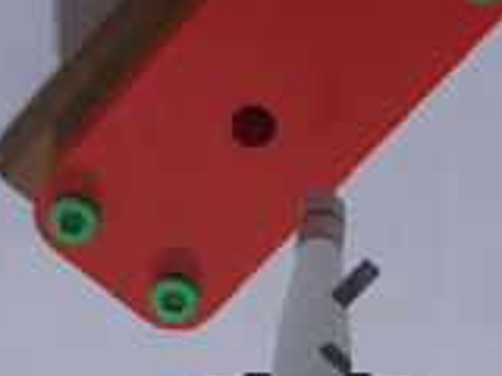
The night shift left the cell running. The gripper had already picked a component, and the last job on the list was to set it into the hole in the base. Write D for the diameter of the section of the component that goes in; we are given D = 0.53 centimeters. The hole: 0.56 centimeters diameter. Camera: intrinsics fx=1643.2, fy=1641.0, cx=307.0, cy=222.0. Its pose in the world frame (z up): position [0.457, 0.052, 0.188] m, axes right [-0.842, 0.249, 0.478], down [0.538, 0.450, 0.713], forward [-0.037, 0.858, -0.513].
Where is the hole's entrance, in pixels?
[252, 126]
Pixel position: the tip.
[322, 206]
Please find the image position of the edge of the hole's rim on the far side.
[250, 148]
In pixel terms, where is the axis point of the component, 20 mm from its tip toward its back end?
[317, 279]
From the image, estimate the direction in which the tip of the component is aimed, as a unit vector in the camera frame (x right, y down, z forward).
[0.03, -0.39, 0.92]
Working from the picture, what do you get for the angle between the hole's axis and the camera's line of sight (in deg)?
21
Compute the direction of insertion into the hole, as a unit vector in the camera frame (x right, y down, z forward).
[0.04, -0.40, 0.91]
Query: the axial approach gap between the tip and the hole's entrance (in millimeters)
11.2
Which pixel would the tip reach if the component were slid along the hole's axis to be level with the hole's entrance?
[325, 169]
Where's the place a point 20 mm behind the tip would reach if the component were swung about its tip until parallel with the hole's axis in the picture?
[317, 281]
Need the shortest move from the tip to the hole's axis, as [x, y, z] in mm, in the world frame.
[4.7, -6.1, -6.8]
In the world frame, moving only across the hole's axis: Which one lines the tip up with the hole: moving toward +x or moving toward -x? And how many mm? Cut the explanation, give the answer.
4.7 mm +x
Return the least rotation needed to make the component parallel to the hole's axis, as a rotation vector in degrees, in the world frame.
[0, 0, 0]
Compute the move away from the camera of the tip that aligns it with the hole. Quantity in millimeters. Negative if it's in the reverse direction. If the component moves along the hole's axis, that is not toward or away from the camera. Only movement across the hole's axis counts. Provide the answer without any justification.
-4.3
